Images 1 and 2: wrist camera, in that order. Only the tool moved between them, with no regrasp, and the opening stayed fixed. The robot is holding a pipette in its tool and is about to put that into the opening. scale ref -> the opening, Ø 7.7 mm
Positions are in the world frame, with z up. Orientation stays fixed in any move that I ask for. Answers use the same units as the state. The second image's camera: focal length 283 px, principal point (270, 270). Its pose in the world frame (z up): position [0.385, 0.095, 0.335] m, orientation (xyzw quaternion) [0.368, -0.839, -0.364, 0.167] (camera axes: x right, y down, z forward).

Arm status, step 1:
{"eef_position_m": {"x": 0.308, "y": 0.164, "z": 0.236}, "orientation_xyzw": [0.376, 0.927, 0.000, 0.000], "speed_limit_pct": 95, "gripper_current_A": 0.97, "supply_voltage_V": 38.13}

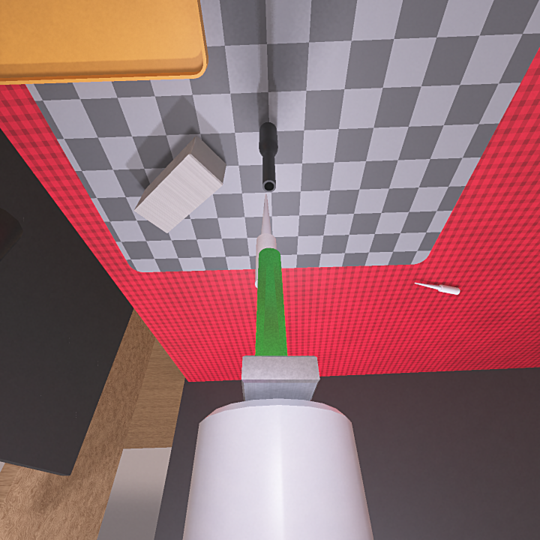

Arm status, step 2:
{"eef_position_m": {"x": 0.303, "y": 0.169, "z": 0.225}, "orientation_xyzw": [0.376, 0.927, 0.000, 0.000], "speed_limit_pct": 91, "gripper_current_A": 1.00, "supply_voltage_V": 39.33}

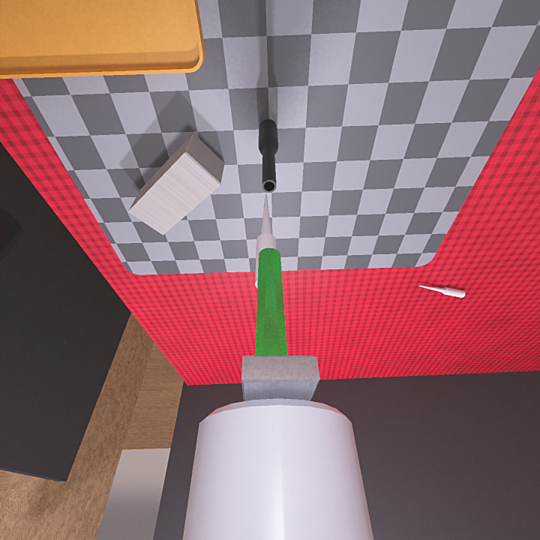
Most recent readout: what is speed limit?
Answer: 91%

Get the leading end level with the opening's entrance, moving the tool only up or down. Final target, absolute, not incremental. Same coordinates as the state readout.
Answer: {"x": 0.303, "y": 0.169, "z": 0.218}

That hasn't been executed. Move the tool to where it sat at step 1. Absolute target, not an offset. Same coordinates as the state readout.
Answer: {"x": 0.308, "y": 0.164, "z": 0.236}
